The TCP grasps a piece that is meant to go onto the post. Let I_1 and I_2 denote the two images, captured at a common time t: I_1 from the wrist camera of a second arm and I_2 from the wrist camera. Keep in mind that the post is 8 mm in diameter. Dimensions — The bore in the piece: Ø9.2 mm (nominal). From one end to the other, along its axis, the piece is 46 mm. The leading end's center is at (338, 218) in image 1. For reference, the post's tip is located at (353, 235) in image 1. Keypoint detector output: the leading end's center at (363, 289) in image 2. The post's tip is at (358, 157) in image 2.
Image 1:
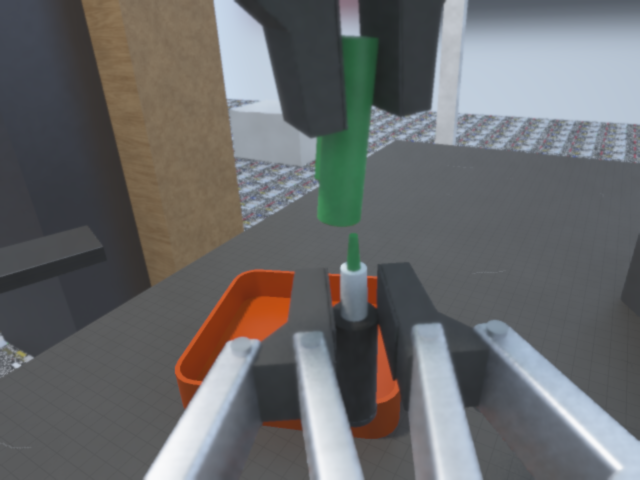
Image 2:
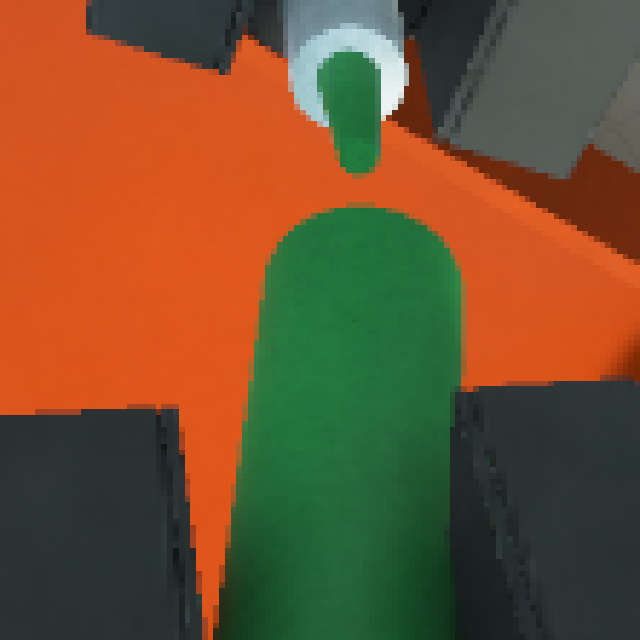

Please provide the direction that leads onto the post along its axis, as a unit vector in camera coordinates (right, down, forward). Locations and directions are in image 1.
[0.04, 0.87, 0.49]
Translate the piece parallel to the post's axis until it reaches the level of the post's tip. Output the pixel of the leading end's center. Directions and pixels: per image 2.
(362, 277)
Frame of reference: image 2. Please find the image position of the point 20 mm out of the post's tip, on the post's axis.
(383, 339)
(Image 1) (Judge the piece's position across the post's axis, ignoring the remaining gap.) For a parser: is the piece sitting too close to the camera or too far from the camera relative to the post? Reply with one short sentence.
It is too far from the camera.
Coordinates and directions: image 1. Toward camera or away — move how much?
7.3 mm toward the camera.
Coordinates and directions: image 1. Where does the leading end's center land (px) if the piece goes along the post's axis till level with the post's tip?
(338, 222)
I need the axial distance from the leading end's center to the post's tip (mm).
1.3
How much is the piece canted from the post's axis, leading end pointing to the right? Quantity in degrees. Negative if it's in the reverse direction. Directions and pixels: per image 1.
-5.2
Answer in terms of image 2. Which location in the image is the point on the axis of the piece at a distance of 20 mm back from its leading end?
(347, 486)
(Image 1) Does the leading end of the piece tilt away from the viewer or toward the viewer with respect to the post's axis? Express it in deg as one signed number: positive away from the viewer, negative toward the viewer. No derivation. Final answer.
-3.2
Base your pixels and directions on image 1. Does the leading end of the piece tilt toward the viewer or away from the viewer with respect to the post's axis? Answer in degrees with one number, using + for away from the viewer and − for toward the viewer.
-3.2
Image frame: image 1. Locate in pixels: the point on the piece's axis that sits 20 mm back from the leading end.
(344, 147)
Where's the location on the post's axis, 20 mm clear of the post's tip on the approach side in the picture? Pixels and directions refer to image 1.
(352, 162)
